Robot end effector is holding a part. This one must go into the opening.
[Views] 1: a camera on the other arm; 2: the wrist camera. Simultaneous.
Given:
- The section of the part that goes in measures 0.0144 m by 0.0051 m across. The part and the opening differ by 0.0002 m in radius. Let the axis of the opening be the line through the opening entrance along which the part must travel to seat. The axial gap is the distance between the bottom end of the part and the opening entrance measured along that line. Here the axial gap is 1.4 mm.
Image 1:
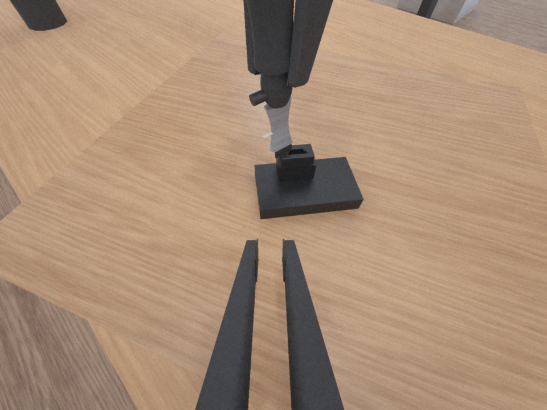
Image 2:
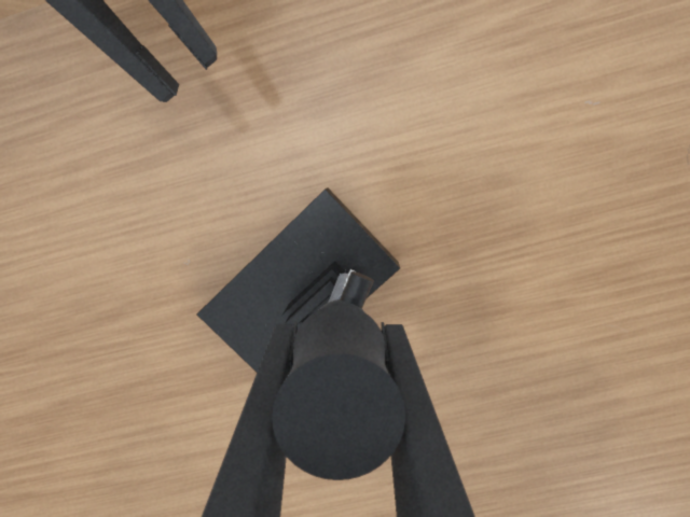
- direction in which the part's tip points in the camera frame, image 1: [0.08, 0.54, 0.84]
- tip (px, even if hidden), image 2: (339, 293)
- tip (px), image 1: (281, 152)
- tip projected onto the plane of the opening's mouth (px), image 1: (281, 153)
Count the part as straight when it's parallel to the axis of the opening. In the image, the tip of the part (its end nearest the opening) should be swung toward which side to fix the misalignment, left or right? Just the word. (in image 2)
right
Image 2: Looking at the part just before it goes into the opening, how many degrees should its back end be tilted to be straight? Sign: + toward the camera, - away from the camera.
-5°
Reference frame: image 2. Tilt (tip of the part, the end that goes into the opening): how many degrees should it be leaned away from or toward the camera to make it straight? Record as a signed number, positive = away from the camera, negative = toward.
-5°
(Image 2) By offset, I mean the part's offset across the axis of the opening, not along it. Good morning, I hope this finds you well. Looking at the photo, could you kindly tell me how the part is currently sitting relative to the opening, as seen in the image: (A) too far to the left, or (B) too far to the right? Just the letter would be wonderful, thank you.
B
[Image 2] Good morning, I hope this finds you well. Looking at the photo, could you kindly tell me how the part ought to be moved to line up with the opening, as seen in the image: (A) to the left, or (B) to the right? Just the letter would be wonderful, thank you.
A
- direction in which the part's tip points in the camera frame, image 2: [-0.01, -0.14, 0.99]
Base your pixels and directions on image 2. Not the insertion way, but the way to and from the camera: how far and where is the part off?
11 mm too close to the camera
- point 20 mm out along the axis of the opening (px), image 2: (313, 334)
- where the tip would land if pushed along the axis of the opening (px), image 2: (339, 292)
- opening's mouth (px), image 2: (319, 315)
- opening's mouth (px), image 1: (296, 150)
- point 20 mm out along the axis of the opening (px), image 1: (299, 129)
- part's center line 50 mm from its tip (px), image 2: (339, 333)
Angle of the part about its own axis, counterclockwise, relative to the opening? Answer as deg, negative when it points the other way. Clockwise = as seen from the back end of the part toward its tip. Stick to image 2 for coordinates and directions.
25
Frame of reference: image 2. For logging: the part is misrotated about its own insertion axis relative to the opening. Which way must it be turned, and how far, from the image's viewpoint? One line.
clockwise 25 degrees
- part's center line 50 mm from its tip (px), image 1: (277, 88)
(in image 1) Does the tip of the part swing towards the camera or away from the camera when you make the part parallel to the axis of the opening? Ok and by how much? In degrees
towards, 2°
